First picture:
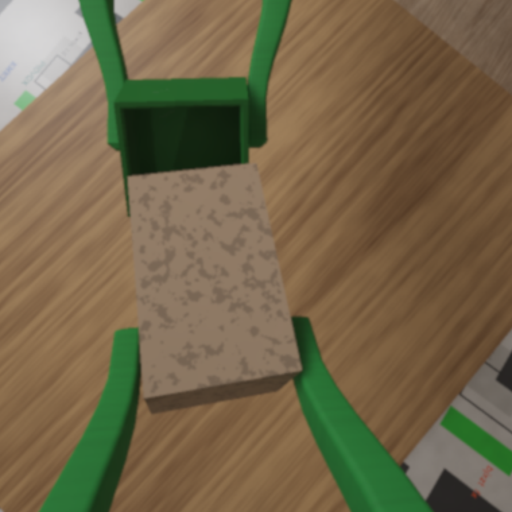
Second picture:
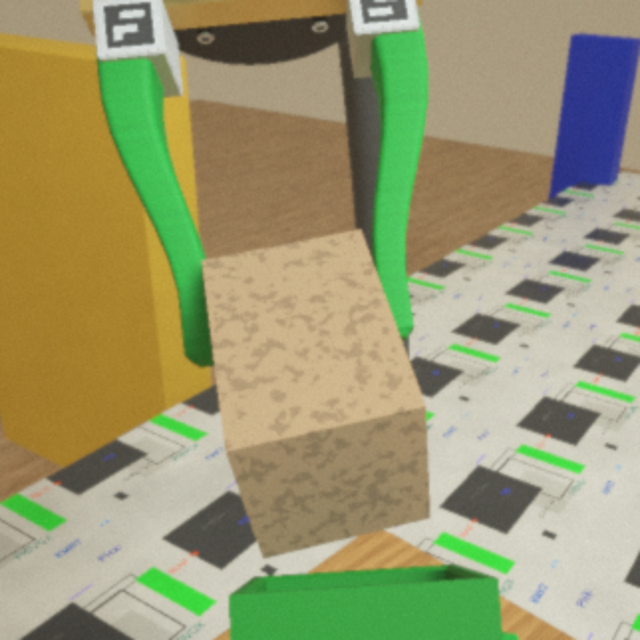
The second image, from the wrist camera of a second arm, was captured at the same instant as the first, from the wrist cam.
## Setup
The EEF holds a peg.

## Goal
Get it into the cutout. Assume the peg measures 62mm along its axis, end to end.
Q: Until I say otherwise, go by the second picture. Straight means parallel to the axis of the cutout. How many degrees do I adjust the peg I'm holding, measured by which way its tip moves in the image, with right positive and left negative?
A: -9°
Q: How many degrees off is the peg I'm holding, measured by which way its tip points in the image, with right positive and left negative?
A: 9°
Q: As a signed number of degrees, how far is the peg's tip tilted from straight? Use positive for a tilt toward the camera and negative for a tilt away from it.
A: +34°
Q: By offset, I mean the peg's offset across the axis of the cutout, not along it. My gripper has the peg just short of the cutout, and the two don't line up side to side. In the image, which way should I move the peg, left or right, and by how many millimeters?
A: Right, 4 mm
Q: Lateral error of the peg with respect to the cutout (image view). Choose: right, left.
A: Left
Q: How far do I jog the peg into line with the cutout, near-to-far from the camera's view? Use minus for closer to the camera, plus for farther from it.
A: -5 mm
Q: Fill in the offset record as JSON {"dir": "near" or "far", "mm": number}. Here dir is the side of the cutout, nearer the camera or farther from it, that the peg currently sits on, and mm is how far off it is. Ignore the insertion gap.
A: {"dir": "far", "mm": 5}
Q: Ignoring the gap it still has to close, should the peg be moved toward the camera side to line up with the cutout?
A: Yes
